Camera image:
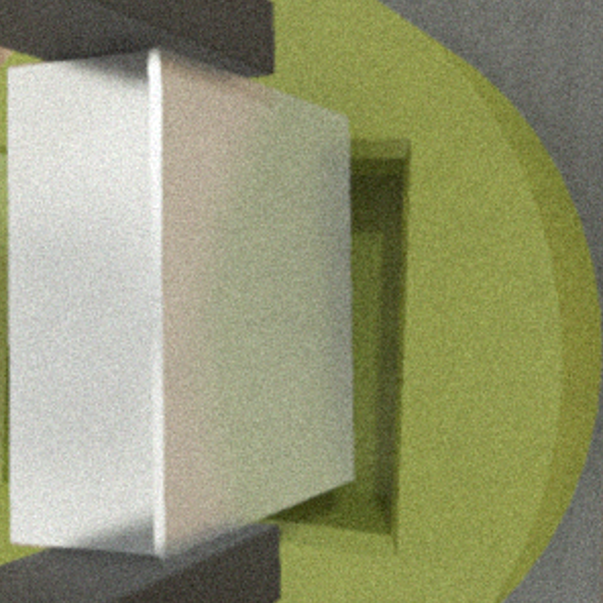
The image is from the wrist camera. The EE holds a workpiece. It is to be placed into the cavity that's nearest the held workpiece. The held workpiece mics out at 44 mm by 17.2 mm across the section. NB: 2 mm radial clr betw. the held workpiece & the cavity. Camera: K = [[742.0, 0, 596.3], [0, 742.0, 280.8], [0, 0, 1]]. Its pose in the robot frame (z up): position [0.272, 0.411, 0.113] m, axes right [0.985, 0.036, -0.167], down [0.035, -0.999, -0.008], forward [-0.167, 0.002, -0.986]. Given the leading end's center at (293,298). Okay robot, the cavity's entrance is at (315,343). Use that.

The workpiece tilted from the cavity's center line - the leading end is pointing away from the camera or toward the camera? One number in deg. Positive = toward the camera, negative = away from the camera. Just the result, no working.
+1
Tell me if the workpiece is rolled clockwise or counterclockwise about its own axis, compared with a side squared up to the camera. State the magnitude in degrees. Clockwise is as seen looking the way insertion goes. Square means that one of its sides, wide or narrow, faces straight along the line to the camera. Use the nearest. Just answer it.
0 deg
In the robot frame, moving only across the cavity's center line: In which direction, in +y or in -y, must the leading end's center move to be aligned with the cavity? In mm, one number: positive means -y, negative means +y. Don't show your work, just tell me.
+5.7
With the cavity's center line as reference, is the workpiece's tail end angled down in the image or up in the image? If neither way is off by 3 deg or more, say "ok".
ok
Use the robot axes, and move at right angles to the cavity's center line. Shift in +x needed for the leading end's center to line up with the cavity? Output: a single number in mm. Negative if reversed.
+1.7
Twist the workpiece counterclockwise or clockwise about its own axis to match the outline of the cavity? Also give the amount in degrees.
3 deg clockwise
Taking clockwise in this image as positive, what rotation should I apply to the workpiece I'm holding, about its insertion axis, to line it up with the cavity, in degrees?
+3°
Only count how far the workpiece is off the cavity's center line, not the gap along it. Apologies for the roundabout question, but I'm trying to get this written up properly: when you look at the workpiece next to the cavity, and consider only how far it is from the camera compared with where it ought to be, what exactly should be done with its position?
Move it closer to the camera
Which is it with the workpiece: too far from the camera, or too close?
Too far from the camera, 1.1 mm.
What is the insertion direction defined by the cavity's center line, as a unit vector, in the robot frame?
[0.09, 0.00, -1.00]
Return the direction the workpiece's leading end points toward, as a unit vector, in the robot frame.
[0.10, 0.00, -0.99]
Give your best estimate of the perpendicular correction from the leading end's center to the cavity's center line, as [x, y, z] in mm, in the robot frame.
[1.7, -5.7, 0.2]
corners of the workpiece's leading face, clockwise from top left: (237,132), (347,122), (352,474), (241,468)
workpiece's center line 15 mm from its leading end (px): (199,300)
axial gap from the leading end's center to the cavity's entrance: 2.4 mm
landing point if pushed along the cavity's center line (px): (305,298)
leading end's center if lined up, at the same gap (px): (303,344)
